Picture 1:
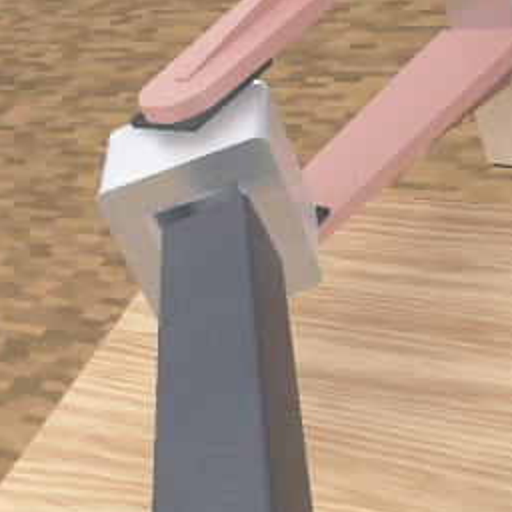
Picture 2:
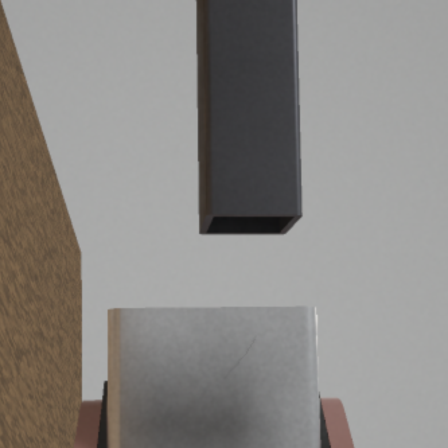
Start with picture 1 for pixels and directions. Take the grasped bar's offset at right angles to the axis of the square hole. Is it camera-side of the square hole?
Yes.
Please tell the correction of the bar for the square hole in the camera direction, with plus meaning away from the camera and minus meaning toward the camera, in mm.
+7.8 mm
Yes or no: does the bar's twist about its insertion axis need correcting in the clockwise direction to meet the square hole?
Yes
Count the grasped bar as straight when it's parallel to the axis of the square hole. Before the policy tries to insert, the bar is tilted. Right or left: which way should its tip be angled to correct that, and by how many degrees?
Right, 2.2 degrees
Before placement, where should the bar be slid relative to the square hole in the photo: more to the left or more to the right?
It should be slid more to the left.
